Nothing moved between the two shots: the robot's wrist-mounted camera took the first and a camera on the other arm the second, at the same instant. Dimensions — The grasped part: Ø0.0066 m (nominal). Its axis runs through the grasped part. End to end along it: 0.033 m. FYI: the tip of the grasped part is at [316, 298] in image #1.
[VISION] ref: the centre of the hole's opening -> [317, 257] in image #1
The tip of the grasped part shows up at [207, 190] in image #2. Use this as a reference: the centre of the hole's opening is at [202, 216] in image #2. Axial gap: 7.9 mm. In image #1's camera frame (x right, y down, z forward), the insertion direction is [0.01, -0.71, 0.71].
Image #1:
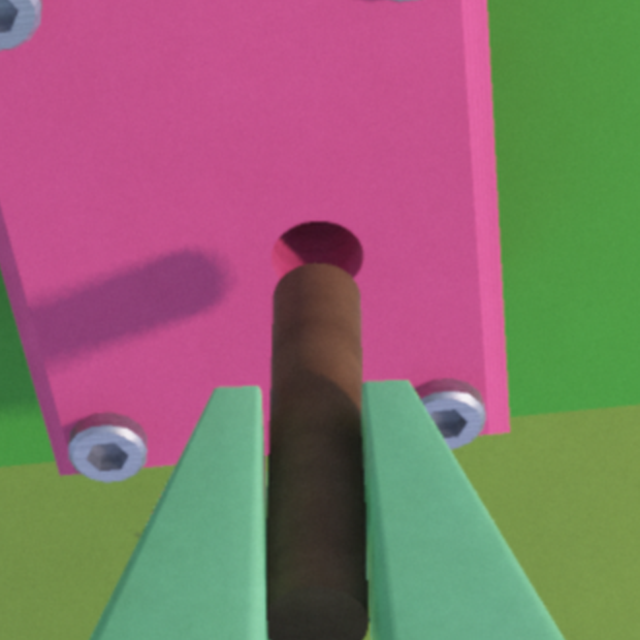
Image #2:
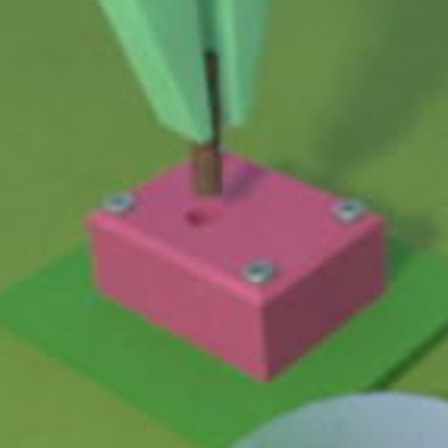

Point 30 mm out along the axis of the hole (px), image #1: [330, 538]
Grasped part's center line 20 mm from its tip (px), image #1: [316, 479]
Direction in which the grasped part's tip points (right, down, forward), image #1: [0.04, -0.67, 0.74]
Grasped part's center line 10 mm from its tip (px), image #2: [206, 151]
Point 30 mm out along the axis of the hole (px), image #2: [190, 99]
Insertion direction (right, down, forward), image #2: [0.00, 0.90, 0.44]
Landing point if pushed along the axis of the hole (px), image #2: [210, 220]
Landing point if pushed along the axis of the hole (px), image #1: [313, 232]

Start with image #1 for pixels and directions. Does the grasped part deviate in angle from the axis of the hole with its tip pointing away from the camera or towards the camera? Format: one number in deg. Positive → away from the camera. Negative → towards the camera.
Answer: +3

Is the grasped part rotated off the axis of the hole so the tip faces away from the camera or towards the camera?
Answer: Away

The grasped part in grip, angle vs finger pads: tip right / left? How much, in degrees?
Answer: 2° right

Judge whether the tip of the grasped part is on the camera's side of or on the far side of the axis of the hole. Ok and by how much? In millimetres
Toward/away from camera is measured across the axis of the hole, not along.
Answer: 2.5 mm to the camera's side

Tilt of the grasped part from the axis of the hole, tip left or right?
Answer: Right

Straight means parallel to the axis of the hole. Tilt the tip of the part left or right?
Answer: Left

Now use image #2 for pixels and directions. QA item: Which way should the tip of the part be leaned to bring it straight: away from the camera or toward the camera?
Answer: The tip should be leaned 2° toward the camera.
